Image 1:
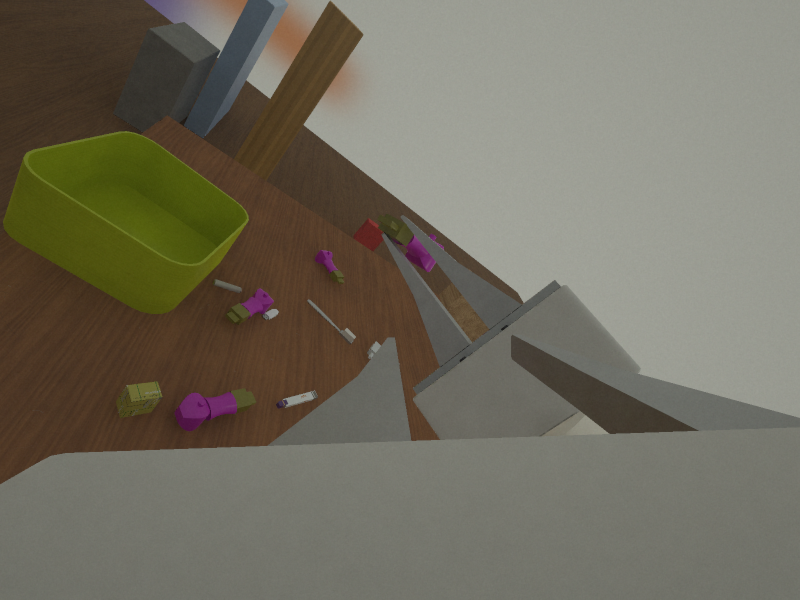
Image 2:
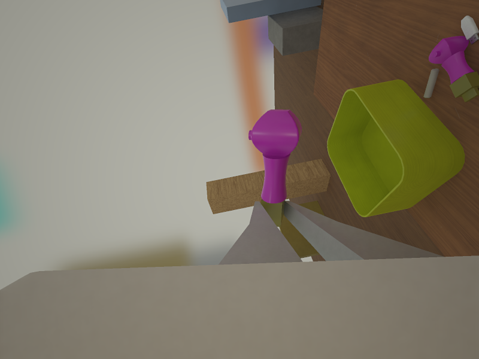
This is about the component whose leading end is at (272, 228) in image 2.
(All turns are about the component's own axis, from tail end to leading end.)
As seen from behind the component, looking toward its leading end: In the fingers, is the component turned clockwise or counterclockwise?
Clockwise
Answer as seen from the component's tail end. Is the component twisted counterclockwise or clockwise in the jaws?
Clockwise
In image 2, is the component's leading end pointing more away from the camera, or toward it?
Away
